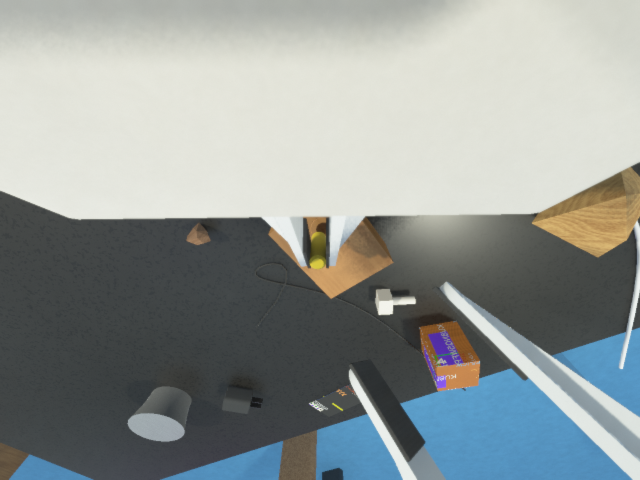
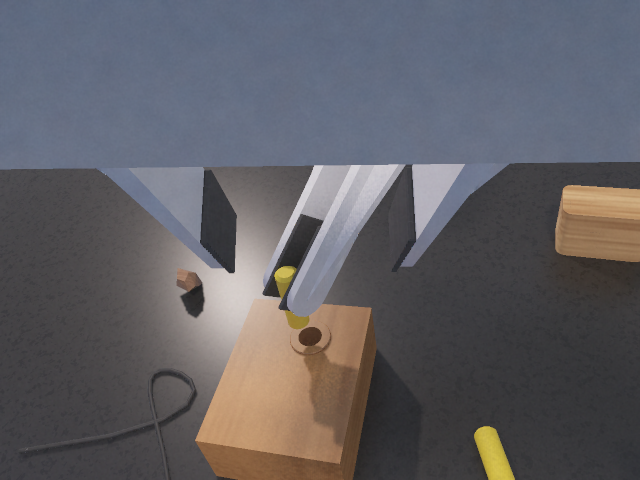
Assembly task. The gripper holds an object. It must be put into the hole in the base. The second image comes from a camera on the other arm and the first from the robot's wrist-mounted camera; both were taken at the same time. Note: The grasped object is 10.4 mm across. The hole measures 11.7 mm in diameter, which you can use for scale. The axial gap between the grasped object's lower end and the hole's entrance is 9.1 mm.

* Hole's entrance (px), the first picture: x=323, y=229
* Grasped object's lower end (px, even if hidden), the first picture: x=318, y=237
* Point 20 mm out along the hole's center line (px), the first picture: x=323, y=242
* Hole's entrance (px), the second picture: x=310, y=336
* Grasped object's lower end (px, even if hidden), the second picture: x=299, y=322
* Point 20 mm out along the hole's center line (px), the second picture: x=303, y=309
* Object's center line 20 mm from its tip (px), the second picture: x=291, y=294
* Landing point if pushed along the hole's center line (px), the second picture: x=302, y=334
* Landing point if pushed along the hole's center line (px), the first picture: x=319, y=231
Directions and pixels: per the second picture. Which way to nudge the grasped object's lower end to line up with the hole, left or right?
Right
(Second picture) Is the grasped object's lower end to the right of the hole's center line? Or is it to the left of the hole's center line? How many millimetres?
3.3 mm left
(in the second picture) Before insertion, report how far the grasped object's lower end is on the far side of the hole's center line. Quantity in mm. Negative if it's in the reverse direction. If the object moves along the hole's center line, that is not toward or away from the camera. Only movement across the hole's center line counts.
2.5
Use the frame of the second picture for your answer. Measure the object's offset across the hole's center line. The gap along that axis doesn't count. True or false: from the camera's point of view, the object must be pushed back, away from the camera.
False
